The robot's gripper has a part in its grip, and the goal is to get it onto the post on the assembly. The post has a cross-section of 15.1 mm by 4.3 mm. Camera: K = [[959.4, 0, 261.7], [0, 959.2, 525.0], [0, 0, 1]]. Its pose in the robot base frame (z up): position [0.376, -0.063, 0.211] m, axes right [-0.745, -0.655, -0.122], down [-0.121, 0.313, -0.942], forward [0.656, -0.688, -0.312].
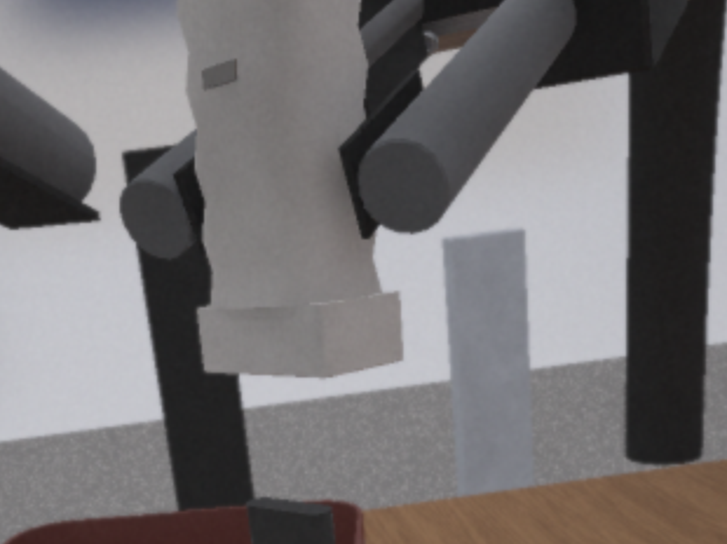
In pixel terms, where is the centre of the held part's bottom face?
(300, 366)

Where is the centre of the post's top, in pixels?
(287, 505)

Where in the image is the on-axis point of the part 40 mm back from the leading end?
(274, 68)

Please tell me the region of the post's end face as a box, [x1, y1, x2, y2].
[246, 497, 331, 514]

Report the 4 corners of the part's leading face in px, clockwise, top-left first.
(201, 372), (280, 356), (407, 360), (326, 378)

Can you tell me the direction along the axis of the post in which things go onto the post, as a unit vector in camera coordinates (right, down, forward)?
[0.12, 0.94, 0.31]

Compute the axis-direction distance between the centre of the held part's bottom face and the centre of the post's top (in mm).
19.1 mm

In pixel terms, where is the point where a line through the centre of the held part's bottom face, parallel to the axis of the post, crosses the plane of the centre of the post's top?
(314, 491)

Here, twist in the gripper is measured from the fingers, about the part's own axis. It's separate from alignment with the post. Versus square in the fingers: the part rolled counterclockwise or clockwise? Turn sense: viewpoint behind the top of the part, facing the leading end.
Clockwise

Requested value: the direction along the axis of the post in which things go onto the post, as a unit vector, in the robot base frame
[0.00, 0.00, -1.00]

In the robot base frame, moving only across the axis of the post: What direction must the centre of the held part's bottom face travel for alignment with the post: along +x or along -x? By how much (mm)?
-x, 0.6 mm

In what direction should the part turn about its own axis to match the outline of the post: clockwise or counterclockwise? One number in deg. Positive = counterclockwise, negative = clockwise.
7.5

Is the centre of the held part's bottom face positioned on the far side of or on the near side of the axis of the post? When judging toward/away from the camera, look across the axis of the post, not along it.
Far side

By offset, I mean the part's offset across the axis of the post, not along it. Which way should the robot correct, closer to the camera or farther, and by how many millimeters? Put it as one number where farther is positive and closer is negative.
-5.7 mm

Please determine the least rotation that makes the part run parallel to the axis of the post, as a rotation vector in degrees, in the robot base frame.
[-2, 0, 0]

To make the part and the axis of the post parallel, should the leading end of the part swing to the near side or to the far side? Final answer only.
Far side

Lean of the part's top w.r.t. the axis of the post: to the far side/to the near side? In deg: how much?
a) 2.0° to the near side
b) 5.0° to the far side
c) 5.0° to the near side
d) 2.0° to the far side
d

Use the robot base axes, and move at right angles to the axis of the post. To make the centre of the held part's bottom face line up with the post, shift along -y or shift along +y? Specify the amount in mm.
+y, 7.0 mm

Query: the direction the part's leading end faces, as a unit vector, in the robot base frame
[-0.01, 0.04, -1.00]
